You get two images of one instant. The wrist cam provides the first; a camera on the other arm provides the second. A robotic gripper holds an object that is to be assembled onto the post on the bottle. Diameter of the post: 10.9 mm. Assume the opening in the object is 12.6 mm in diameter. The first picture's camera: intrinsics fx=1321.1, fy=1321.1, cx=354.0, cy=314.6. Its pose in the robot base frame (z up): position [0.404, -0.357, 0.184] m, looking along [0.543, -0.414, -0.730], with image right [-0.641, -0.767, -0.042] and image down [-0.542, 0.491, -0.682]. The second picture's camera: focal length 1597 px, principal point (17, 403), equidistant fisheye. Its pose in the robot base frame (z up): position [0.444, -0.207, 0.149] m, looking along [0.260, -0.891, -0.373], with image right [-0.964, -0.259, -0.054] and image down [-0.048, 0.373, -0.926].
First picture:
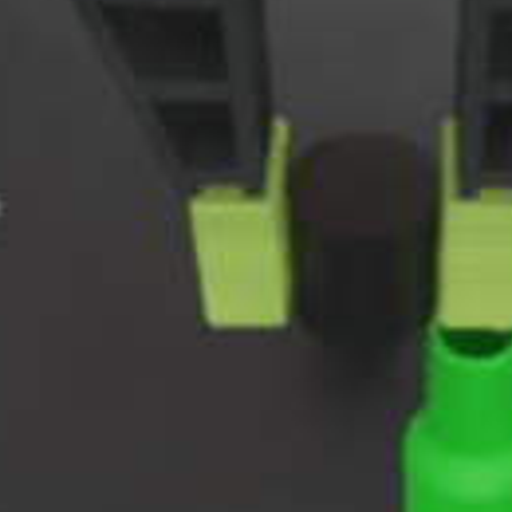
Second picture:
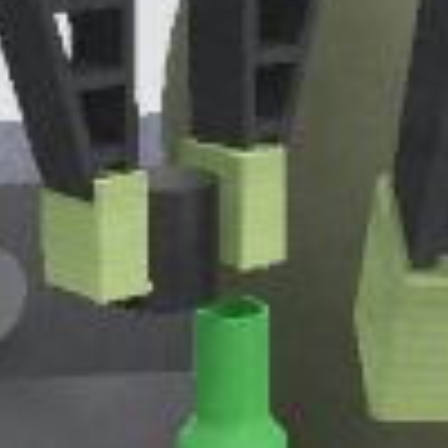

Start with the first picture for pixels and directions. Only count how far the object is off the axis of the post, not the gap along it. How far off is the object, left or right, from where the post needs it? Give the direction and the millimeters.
12.3 mm left

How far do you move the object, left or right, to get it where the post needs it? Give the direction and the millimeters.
12.3 mm right
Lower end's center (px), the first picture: (365, 300)
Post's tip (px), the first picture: (476, 329)
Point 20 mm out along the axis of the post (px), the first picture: (481, 197)
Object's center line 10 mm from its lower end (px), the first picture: (364, 235)
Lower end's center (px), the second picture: (164, 296)
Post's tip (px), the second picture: (231, 307)
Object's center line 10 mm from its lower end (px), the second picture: (163, 228)
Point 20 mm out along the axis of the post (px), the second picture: (230, 176)
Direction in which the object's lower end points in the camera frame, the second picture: [0.04, 0.93, 0.36]
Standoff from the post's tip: 4.5 mm
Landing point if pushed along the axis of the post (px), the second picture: (165, 325)
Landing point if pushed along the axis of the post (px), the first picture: (367, 327)
